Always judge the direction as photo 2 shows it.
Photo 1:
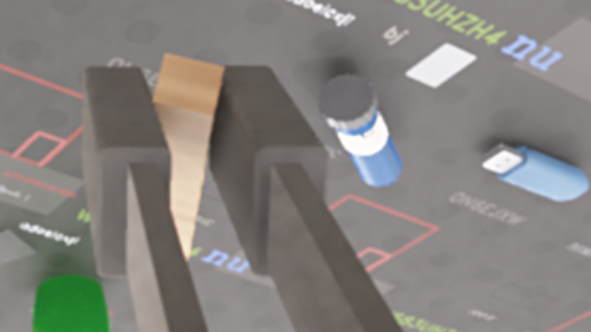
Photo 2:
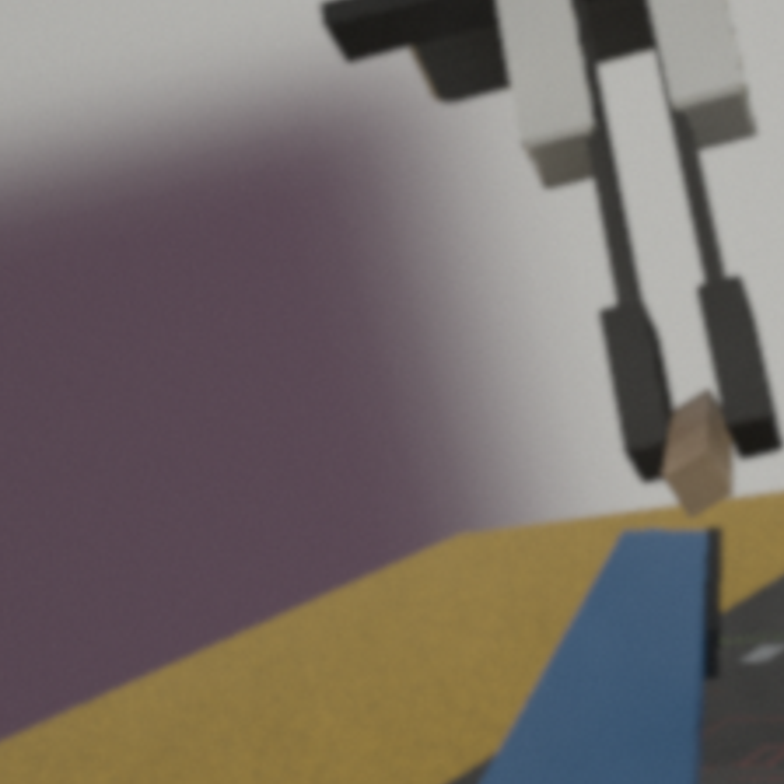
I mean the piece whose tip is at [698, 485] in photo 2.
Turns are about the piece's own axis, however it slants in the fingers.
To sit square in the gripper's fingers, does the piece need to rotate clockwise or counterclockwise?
Clockwise

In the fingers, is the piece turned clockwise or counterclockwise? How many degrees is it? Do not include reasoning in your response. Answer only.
18° counterclockwise
